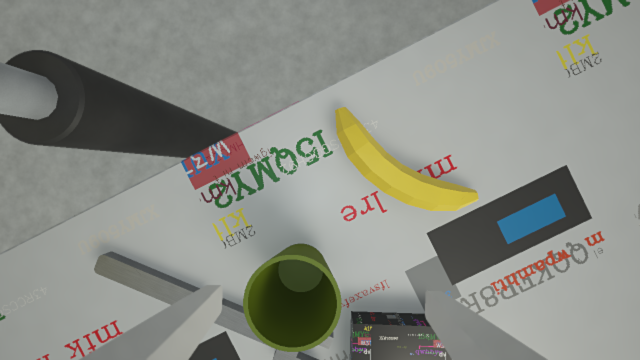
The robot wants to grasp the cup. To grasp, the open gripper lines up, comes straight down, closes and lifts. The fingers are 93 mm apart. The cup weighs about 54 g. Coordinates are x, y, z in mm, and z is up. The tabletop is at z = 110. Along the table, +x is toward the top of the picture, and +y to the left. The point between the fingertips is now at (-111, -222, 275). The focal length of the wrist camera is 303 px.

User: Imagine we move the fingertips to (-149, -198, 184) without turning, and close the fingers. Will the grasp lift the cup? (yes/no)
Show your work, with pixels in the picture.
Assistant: Open fingertips: (231, 296) and (353, 300)
Their height above the table: 74 mm
Way in: clear.
The fingers overlap it by 6 mm from their tips.
Width at the pads: 72 mm
Once gripped, the pads press on it head-on.
Weight: about 54 g
Center of mass: (297, 282), 1 mm horizontally from the middle of where it's gripped
The pads can hold that.
Answer: yes

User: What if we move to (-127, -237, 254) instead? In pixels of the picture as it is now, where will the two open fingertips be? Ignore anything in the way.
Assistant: (263, 311) and (440, 316)

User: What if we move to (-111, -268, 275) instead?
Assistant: (321, 298) and (526, 303)

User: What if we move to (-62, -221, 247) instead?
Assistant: (235, 186) and (406, 190)

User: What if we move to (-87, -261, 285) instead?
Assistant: (305, 252) and (527, 258)

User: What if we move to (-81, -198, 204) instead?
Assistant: (222, 211) and (356, 214)

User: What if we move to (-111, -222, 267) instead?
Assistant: (227, 291) and (420, 296)

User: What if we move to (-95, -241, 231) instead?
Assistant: (278, 241) and (433, 245)

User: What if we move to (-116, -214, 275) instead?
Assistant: (205, 307) and (407, 313)
